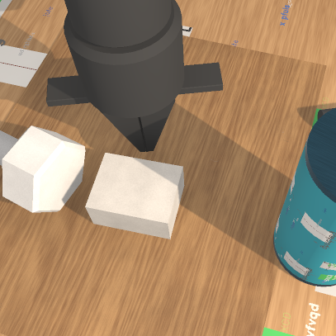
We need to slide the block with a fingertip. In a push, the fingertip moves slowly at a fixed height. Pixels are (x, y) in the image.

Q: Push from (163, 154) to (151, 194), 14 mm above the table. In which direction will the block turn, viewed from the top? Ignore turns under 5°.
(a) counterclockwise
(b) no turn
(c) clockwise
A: c
